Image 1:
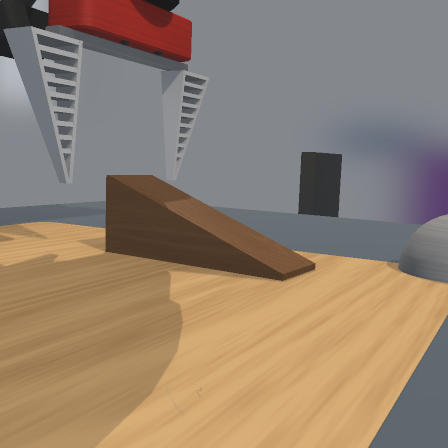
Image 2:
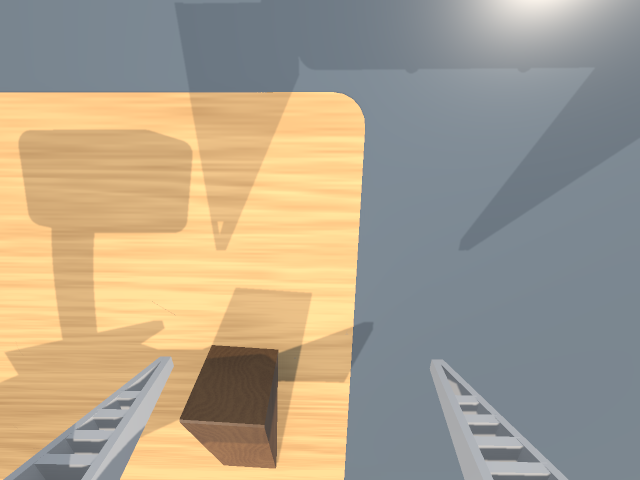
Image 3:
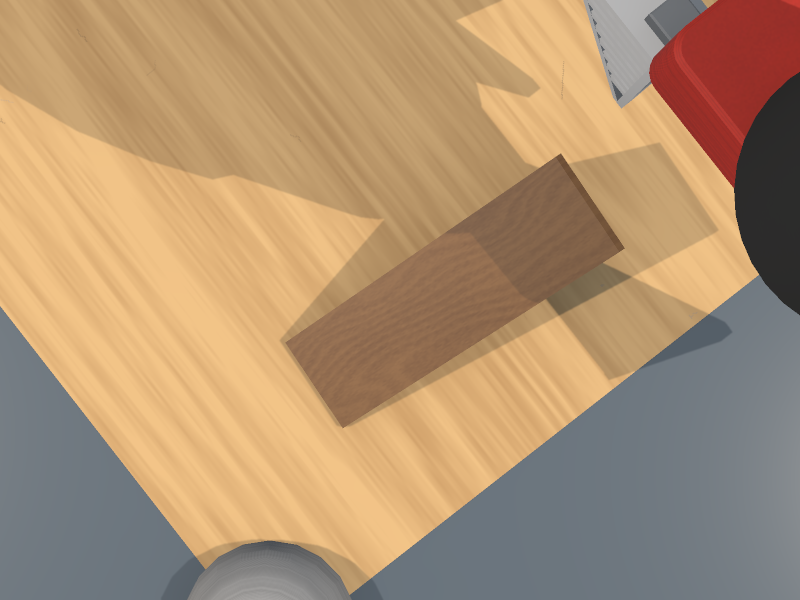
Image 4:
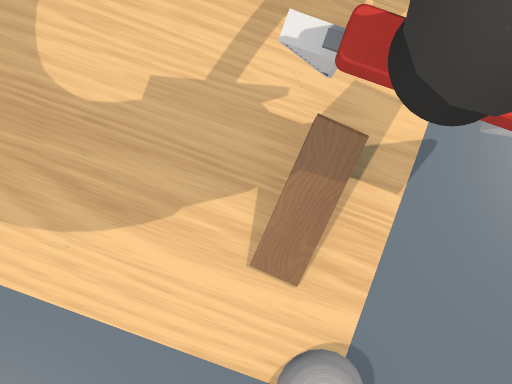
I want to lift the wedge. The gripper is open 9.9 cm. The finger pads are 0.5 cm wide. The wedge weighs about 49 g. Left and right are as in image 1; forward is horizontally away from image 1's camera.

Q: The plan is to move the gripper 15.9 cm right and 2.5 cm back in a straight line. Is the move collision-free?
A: No.
